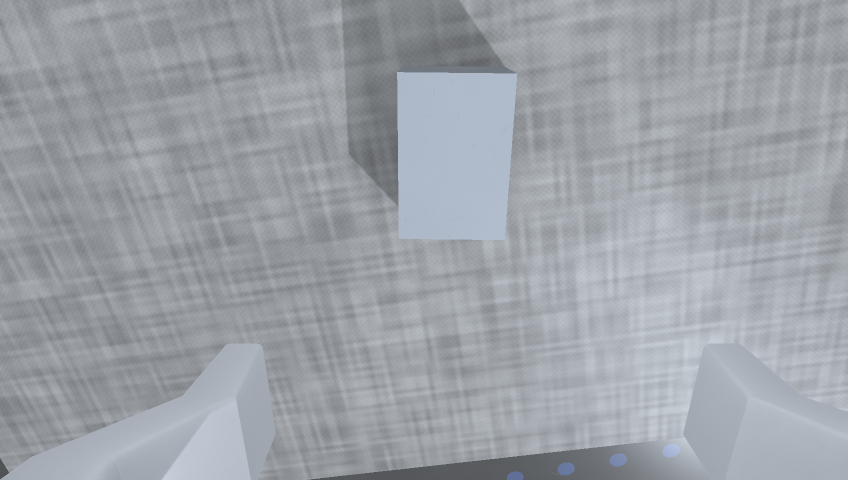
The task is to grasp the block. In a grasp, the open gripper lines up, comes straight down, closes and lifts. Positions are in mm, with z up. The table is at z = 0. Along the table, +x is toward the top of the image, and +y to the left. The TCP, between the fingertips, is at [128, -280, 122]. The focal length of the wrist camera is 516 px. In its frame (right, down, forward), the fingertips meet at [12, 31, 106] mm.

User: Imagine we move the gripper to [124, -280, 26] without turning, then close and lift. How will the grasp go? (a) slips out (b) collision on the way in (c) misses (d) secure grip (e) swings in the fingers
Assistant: d
